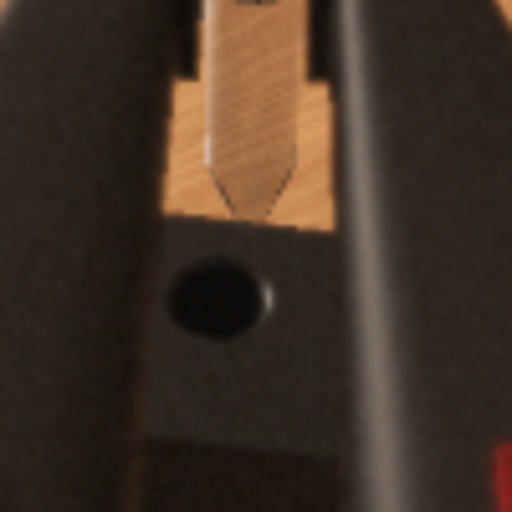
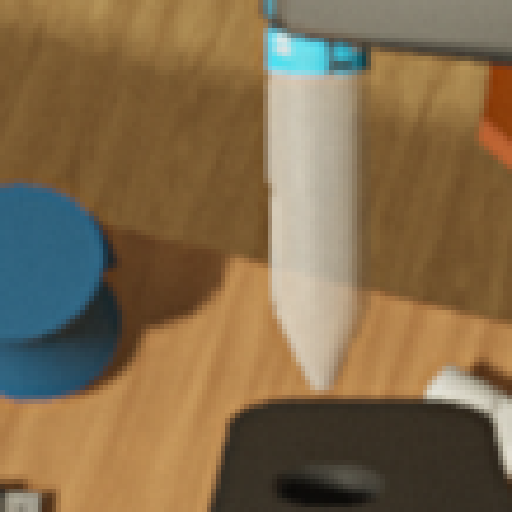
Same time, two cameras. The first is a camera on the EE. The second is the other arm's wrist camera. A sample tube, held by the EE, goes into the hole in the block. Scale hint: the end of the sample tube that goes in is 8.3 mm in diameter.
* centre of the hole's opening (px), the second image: x=328, y=485
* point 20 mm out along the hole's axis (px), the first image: x=222, y=120
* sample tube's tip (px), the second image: x=322, y=385
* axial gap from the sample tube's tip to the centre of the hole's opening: 8 mm
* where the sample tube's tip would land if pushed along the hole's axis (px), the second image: x=323, y=473
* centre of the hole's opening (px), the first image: x=218, y=297
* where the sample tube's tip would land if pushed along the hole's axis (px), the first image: x=247, y=296
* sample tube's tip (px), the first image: x=249, y=225
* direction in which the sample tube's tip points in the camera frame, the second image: [0.00, 0.94, 0.35]

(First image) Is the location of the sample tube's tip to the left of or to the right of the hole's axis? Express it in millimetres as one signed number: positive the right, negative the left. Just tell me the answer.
3

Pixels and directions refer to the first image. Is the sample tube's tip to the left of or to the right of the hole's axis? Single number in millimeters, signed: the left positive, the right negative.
-3
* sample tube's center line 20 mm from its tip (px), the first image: x=254, y=43
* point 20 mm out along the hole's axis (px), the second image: x=326, y=262
